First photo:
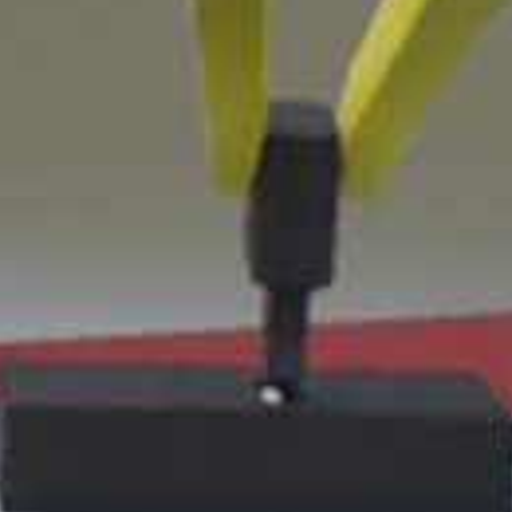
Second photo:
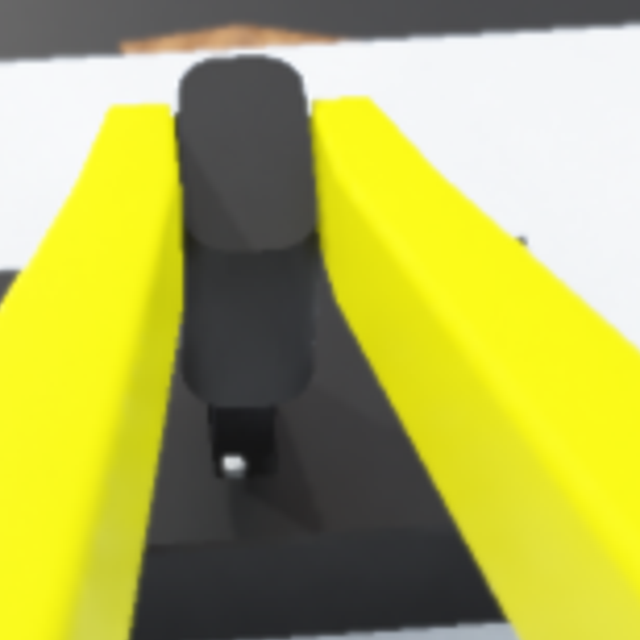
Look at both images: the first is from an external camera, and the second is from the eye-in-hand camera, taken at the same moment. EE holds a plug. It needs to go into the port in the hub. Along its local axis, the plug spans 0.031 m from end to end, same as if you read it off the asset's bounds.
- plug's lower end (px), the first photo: (282, 367)
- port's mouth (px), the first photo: (280, 390)
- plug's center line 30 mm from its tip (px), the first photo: (296, 122)
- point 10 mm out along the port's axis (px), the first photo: (284, 308)
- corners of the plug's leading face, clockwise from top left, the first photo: (259, 352), (297, 353), (305, 382), (266, 381)
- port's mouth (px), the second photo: (239, 413)
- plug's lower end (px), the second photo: (240, 392)
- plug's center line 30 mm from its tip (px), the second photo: (245, 154)
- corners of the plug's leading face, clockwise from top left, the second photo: (208, 330), (264, 328), (273, 457), (215, 459)
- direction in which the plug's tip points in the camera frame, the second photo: [0.00, 0.68, 0.73]
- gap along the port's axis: 2.9 mm
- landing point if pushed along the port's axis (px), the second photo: (240, 415)
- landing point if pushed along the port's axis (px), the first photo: (280, 391)

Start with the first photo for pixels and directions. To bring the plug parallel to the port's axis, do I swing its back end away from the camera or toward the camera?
away

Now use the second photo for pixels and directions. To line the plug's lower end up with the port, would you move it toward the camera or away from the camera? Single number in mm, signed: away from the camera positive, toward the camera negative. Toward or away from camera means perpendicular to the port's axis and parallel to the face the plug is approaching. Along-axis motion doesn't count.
0.3
